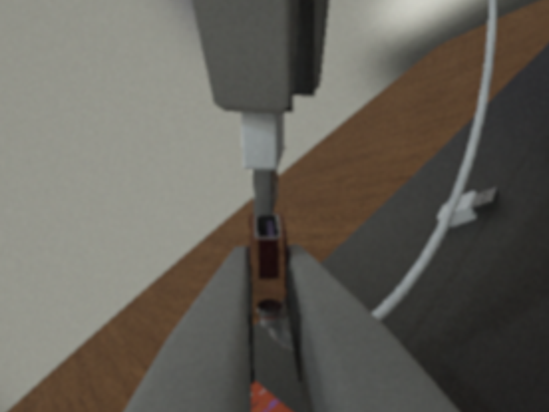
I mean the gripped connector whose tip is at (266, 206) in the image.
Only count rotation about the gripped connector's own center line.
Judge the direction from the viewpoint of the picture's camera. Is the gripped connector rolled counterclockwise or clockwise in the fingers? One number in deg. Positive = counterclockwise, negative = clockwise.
+13

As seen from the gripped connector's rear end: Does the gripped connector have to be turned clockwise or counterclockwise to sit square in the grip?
clockwise
